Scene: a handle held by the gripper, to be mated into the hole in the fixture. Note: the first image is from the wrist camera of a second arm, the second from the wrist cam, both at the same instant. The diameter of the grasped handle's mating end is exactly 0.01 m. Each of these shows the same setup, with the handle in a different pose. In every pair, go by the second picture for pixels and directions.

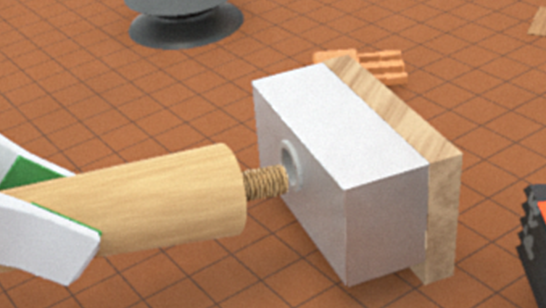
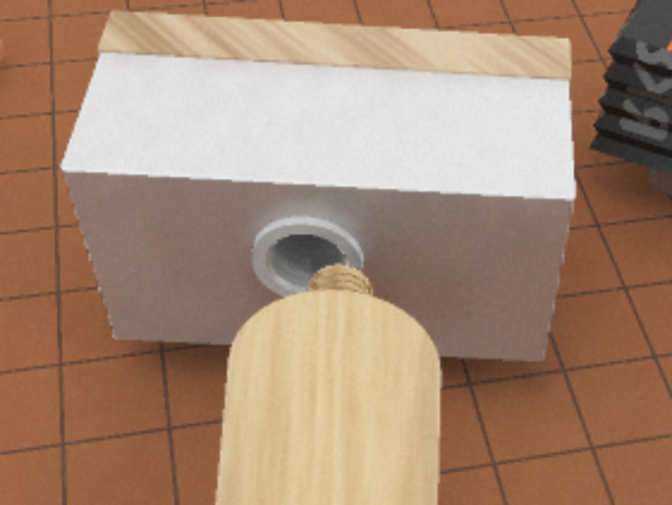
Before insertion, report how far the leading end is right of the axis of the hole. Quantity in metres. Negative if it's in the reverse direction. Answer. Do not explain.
0.0053
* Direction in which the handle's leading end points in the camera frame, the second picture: [-0.04, -0.72, 0.69]

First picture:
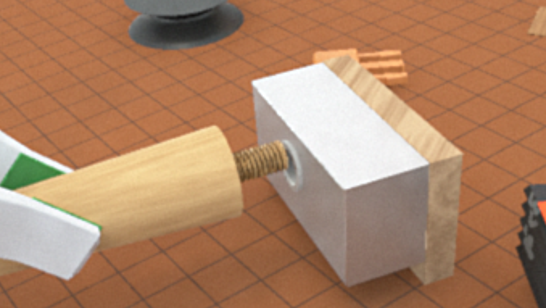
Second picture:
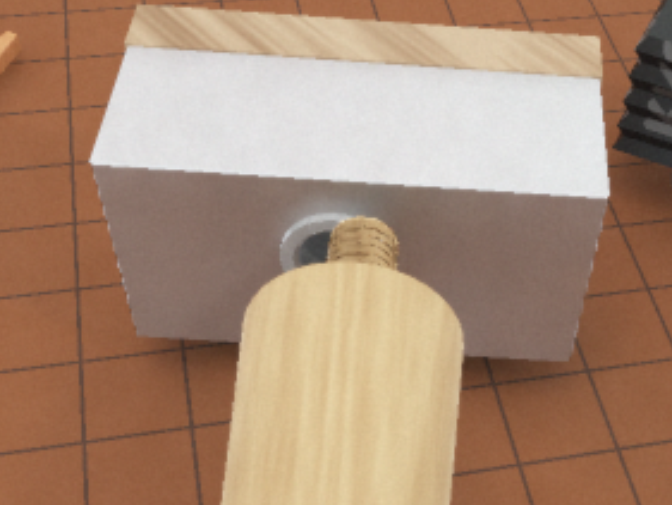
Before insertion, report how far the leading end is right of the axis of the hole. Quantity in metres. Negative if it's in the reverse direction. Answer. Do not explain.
0.0037
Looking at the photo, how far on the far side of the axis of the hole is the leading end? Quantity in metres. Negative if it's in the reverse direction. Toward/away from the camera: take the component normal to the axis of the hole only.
-0.0084
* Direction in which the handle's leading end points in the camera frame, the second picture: [0.03, -0.82, 0.57]
